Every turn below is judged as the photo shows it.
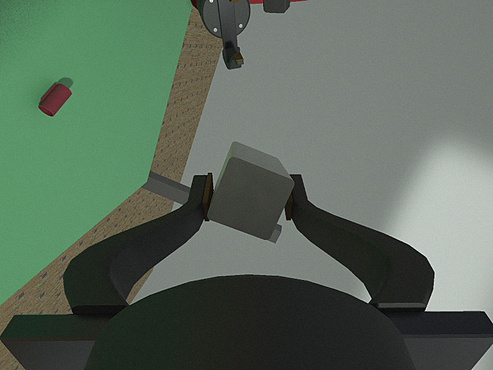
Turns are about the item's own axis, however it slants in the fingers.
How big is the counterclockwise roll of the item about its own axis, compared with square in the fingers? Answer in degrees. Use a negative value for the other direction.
-23
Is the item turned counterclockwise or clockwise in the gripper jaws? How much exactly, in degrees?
Clockwise, 23°
